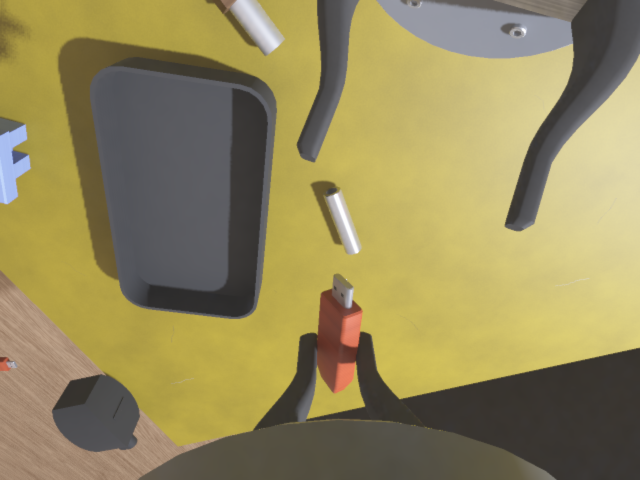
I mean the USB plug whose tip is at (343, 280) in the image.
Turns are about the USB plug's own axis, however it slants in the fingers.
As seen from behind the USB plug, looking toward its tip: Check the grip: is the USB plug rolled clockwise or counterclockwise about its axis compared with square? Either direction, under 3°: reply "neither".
clockwise
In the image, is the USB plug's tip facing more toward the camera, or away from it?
toward
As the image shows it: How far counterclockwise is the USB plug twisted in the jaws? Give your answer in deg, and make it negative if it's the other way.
31
